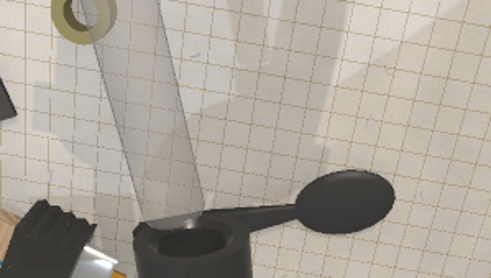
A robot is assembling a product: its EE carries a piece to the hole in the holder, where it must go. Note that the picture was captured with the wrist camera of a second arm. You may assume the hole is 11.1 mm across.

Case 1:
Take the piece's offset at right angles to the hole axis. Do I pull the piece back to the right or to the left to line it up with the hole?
right

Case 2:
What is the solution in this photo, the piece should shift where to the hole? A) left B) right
B

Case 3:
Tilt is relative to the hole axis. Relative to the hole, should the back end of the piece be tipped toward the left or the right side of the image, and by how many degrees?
Toward the right side, 7 degrees

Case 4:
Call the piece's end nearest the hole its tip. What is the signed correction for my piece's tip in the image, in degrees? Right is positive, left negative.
-7°

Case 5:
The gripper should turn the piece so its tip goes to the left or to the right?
So the tip goes to the left.

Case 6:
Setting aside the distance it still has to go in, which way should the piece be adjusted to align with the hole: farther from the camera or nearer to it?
Nearer

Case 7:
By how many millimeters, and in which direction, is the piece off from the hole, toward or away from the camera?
5 mm away from the camera

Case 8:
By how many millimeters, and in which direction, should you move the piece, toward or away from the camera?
5 mm toward the camera

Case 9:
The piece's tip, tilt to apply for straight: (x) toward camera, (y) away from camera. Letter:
x

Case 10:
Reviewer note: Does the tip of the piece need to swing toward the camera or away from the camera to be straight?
The tip needs to swing 4° toward the camera.

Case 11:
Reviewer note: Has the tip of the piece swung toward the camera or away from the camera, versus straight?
The tip has swung 4° away from the camera.
